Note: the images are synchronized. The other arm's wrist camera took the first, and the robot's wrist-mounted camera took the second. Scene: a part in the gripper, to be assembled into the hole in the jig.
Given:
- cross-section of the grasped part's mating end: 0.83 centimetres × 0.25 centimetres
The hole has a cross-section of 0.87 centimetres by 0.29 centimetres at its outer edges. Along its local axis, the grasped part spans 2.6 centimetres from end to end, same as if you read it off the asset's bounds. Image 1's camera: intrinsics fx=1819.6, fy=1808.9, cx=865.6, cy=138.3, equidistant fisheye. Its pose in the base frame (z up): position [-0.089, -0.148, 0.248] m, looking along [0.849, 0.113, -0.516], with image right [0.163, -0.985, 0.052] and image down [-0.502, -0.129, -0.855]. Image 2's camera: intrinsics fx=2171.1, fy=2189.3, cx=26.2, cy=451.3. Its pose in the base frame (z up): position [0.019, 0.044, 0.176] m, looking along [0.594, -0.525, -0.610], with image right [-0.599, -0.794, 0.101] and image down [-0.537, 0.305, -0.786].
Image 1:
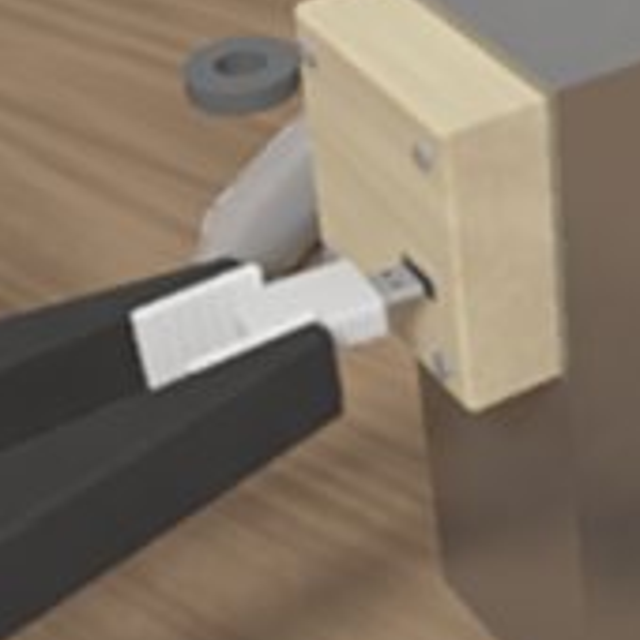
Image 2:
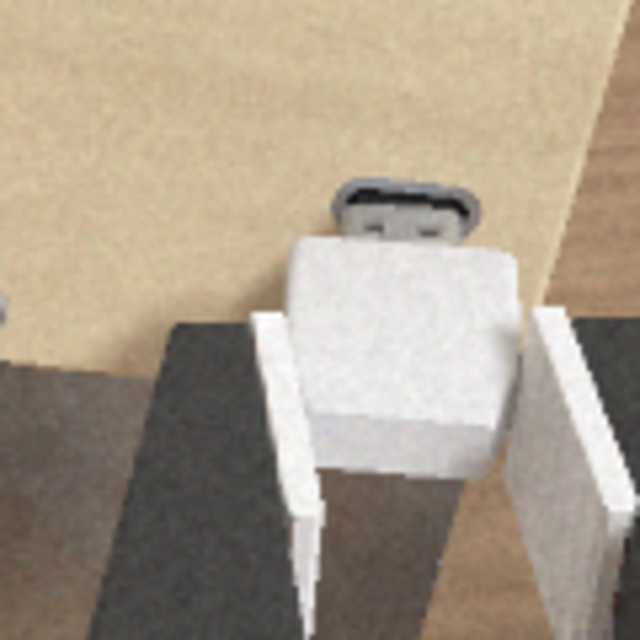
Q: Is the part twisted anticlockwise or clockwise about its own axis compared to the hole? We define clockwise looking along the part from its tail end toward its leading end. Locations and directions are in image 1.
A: anticlockwise
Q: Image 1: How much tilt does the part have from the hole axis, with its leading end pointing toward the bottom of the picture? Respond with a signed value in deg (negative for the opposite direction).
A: 3
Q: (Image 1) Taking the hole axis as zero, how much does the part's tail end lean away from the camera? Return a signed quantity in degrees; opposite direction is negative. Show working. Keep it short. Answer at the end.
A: If it were straight, the part would be seen about 69° from end-on
It's seen about 75° from end-on
Its tail end leans 75 - 69 = 6° further from the camera, so its leading end points nearer to the camera
Final answer: 6
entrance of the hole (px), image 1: [418, 277]
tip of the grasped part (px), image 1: [414, 280]
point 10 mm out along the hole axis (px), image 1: [356, 301]
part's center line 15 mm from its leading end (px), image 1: [316, 313]
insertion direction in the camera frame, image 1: [0.75, -0.31, 0.58]
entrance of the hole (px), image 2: [406, 210]
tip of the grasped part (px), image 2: [400, 219]
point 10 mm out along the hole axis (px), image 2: [421, 290]
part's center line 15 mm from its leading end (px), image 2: [397, 344]
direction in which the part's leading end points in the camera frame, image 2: [0.15, -0.61, 0.78]
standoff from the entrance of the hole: 0.6 mm
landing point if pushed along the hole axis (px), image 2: [399, 215]
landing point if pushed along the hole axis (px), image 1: [417, 278]
